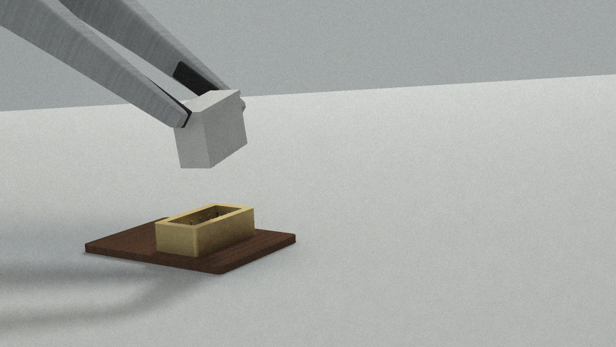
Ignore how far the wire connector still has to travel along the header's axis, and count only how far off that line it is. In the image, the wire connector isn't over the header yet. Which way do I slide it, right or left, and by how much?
Left, 6 mm
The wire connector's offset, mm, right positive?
6 mm
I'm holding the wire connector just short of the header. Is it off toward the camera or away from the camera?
It's off toward the camera.
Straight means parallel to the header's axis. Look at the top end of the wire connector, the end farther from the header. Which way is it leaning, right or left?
Left
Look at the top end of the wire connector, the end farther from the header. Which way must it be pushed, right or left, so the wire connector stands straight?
Right
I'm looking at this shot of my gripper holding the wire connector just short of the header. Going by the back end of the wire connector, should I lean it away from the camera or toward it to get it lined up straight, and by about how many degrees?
Away from the camera, 6°
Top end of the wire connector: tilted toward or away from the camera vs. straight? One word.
toward
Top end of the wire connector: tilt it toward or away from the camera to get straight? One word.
away
